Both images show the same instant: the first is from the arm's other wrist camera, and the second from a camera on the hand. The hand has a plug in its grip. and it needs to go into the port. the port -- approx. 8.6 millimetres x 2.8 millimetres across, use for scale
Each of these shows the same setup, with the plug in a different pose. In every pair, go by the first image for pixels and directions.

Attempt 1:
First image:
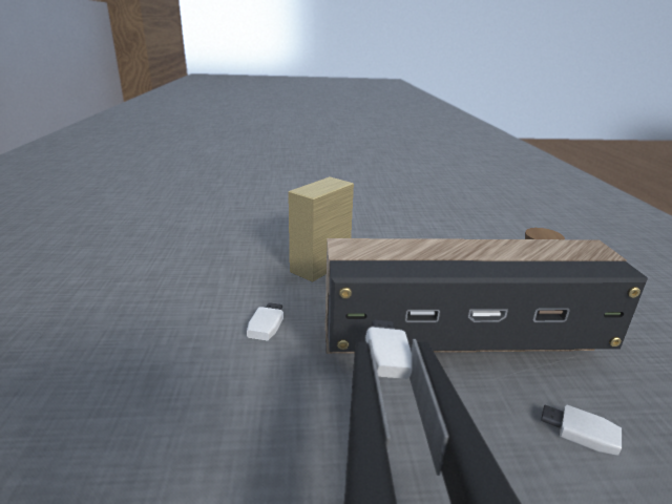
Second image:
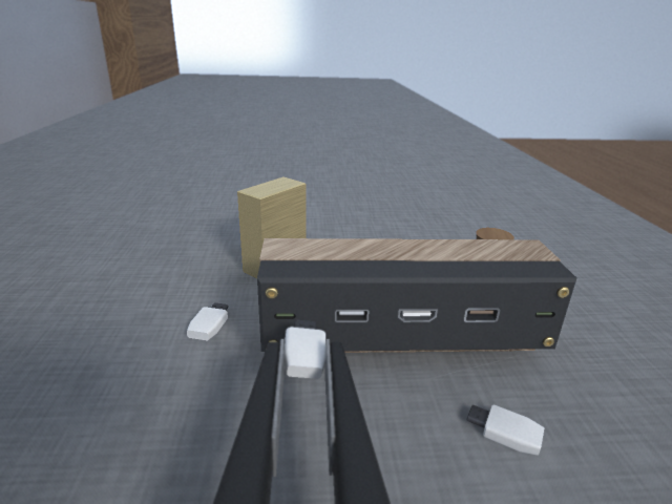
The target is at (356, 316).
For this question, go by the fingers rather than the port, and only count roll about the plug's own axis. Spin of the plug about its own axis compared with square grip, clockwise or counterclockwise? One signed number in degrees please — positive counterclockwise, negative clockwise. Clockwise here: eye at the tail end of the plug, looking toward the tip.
-7
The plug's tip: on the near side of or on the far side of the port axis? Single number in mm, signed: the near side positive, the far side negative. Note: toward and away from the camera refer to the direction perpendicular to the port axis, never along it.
3.4
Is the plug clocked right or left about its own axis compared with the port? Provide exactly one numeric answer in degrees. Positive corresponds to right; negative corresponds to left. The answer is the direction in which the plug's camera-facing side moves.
7
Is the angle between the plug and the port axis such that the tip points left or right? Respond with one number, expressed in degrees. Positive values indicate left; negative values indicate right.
0
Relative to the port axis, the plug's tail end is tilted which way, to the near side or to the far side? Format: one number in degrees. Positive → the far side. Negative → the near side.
0
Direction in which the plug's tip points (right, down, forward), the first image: [-0.05, -0.44, 0.90]

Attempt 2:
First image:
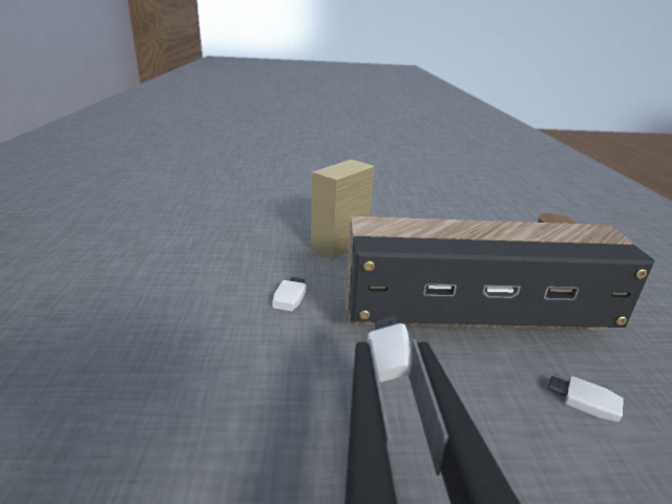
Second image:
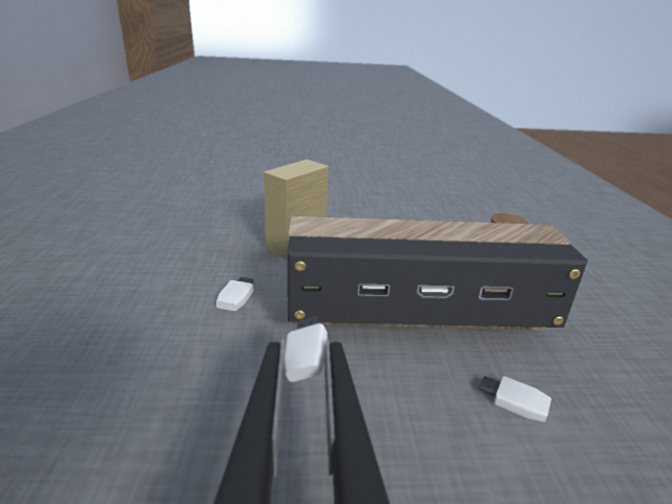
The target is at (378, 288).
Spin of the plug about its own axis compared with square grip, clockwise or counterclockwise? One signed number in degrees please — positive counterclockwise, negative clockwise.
24
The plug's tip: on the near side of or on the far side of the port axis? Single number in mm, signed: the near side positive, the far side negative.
3.8
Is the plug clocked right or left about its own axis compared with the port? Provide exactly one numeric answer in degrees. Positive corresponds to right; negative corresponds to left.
-24
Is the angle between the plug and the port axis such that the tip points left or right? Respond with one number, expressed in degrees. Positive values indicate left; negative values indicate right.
-2
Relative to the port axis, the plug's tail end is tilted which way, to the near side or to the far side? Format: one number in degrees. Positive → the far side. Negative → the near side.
2
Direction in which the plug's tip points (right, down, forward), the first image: [0.01, -0.50, 0.87]

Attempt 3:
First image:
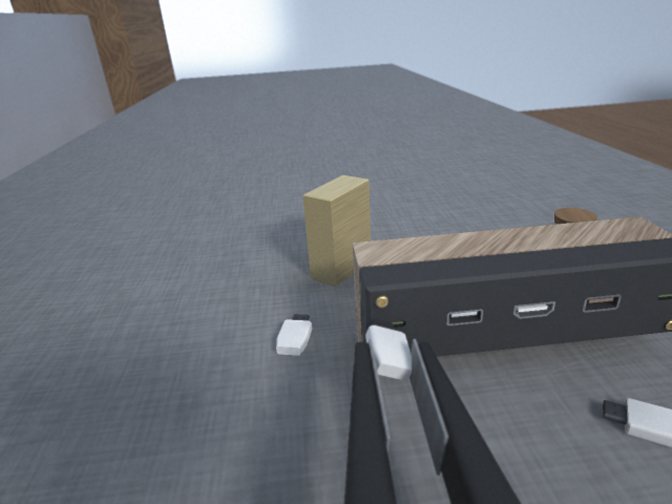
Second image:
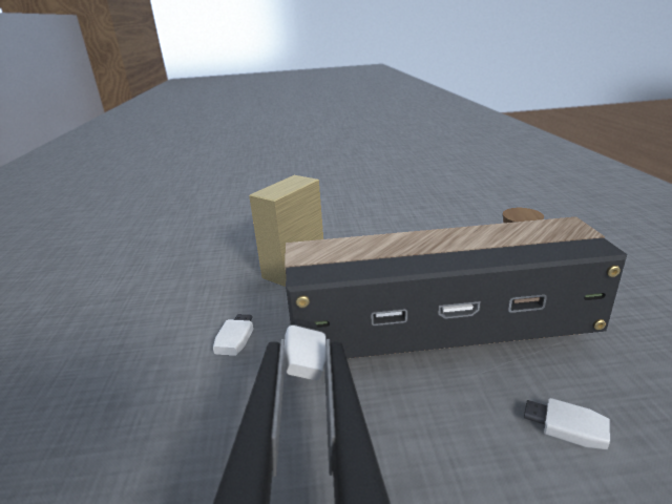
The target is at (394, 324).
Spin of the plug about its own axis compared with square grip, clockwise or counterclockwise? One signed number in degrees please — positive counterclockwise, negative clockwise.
-16
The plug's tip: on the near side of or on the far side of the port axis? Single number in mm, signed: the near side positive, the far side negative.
2.6
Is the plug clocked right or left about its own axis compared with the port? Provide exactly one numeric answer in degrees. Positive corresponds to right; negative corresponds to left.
22
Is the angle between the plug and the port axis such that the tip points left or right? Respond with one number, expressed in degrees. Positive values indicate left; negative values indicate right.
-2
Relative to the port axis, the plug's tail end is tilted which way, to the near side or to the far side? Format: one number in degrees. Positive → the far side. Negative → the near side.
-1
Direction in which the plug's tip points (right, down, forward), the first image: [-0.06, -0.44, 0.90]

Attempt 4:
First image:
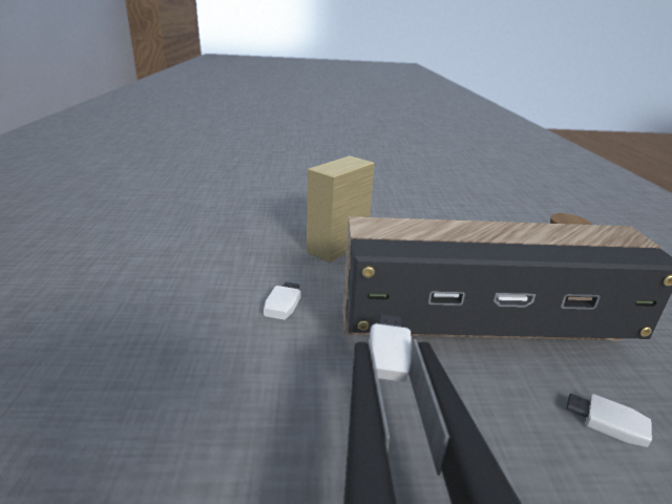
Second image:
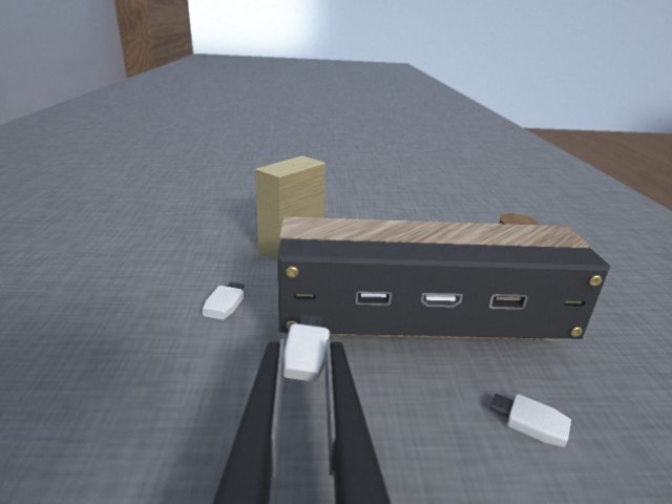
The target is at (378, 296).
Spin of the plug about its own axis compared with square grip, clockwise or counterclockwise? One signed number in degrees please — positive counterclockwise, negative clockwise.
-2
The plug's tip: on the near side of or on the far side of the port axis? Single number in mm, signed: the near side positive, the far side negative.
-2.3
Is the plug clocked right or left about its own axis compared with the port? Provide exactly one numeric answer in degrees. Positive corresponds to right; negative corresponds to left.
3
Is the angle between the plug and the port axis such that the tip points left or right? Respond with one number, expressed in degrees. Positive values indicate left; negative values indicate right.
-8
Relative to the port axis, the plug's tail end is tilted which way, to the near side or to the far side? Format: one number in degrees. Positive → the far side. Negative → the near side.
5
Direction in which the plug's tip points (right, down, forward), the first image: [0.10, -0.57, 0.82]

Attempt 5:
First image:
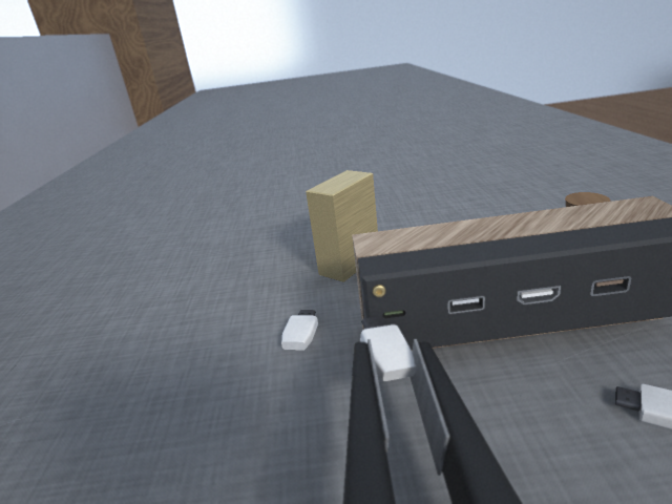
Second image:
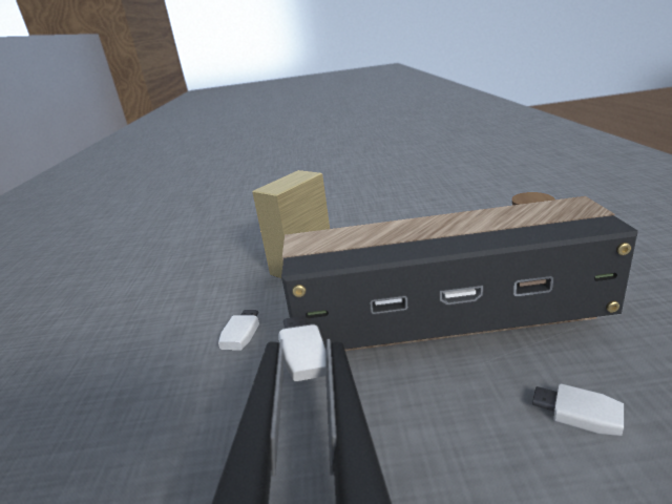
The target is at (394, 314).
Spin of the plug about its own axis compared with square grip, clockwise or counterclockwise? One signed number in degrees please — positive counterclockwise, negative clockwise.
-1
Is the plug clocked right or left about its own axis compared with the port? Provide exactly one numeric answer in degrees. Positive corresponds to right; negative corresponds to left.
9
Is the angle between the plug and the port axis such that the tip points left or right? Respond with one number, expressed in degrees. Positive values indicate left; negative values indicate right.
11
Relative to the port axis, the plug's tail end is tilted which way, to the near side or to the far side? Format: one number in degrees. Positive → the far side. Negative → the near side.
10
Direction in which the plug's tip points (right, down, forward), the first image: [-0.27, -0.53, 0.80]

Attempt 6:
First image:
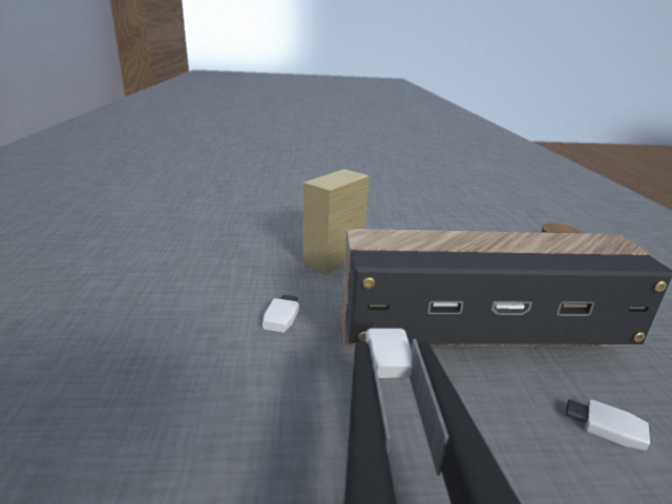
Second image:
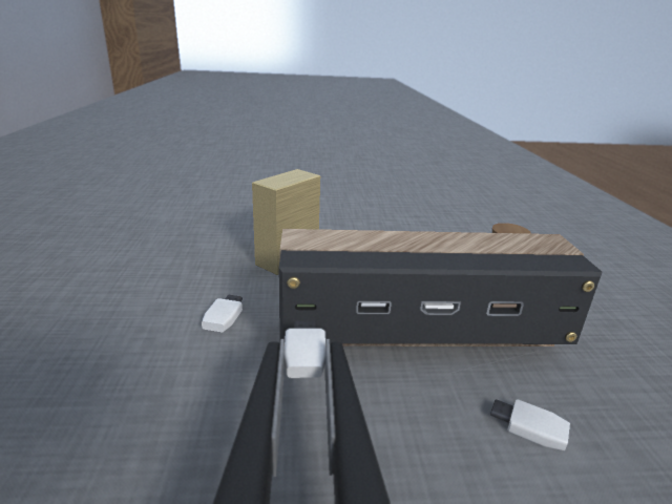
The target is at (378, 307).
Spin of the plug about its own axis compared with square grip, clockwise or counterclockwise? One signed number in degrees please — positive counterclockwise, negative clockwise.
0
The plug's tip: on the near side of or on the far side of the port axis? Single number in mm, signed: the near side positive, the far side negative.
0.0
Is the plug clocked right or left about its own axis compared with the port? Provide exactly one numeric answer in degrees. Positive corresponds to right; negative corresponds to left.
0
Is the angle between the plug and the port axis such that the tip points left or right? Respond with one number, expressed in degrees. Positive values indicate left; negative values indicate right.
0
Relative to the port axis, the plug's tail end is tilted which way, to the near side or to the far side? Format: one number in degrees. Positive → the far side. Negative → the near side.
0
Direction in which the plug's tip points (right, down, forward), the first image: [-0.06, -0.44, 0.90]
